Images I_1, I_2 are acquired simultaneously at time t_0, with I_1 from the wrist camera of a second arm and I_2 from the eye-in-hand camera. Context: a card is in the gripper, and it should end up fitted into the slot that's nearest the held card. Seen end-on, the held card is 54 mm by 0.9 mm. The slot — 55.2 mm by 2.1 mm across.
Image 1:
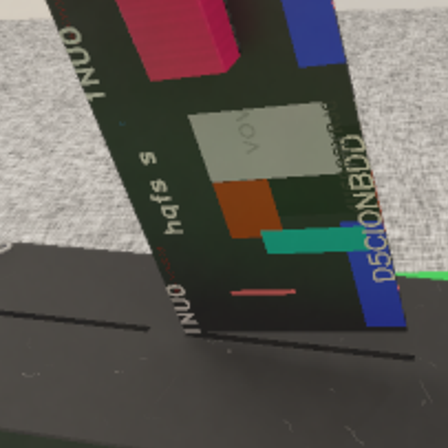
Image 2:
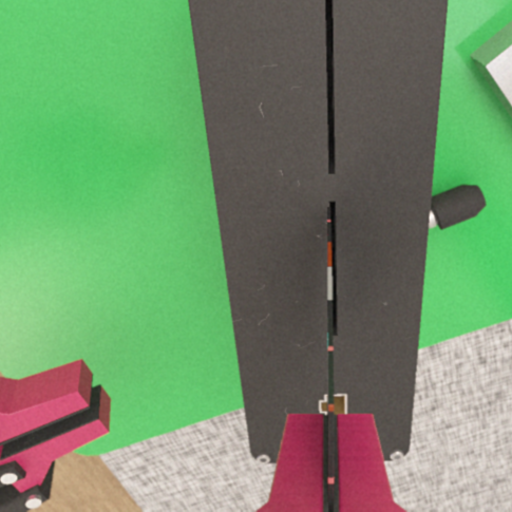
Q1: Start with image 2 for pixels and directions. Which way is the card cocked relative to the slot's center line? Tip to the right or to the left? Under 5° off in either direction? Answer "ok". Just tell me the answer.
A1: ok
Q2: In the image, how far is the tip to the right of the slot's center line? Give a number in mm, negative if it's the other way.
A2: -1.7
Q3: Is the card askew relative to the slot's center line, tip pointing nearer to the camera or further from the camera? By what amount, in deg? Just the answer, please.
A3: 9° further
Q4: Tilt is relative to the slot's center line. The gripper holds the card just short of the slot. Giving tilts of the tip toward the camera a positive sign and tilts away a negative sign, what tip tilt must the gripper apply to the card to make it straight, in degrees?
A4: +9°
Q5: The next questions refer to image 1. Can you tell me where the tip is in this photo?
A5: (292, 331)
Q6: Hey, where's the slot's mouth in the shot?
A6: (296, 345)
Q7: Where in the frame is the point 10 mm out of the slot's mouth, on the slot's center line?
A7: (292, 311)
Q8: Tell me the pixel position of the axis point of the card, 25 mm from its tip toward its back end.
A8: (261, 239)
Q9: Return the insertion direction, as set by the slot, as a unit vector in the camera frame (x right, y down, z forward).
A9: [0.06, 0.80, 0.59]
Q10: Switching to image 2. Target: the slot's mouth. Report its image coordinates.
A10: (333, 273)
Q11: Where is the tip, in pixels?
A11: (328, 284)
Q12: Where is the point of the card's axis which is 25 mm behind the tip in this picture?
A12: (329, 328)
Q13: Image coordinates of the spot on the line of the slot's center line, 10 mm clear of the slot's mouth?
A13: (334, 292)
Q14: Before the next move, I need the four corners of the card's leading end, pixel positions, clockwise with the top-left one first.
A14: (327, 210), (330, 210), (329, 351), (327, 351)
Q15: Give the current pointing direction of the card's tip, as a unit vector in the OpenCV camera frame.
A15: [0.00, -0.34, 0.94]
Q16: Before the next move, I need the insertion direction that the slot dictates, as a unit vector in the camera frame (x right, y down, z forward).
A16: [-0.01, -0.48, 0.88]
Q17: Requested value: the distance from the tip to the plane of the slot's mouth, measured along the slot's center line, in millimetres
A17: 5.7
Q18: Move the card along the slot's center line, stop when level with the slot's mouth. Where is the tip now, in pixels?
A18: (328, 273)
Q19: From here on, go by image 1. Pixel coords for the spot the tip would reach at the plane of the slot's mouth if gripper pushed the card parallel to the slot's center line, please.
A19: (294, 350)
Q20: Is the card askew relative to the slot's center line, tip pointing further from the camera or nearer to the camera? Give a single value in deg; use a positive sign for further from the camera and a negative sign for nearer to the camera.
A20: -3
